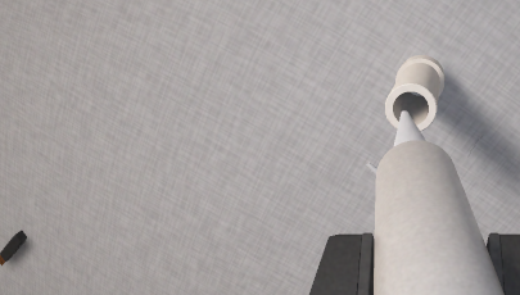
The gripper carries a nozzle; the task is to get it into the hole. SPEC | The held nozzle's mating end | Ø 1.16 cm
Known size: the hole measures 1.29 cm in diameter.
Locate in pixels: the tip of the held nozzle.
(404, 114)

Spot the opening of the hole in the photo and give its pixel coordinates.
(410, 108)

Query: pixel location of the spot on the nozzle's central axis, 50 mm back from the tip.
(414, 171)

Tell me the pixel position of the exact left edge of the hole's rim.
(392, 109)

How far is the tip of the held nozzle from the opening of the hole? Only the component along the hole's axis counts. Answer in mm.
Can't tell exactly when looking along the axis: about 11 to 29 mm. A look from the side would settle it.

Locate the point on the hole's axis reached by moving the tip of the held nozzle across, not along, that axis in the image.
(405, 125)

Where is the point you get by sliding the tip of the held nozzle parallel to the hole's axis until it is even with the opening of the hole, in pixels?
(410, 98)

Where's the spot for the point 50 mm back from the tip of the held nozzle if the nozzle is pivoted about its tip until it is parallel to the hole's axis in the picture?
(383, 173)

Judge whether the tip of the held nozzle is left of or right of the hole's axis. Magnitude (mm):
0 mm

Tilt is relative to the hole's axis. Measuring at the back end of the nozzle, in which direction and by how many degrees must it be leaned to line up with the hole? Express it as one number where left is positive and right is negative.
+8°

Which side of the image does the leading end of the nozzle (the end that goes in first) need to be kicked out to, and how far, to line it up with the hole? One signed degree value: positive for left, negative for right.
-8°

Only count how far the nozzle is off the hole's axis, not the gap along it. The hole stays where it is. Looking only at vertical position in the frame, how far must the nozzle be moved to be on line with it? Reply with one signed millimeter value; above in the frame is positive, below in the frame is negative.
-4 mm

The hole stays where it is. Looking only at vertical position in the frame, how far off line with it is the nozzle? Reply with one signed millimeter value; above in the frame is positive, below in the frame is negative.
+4 mm
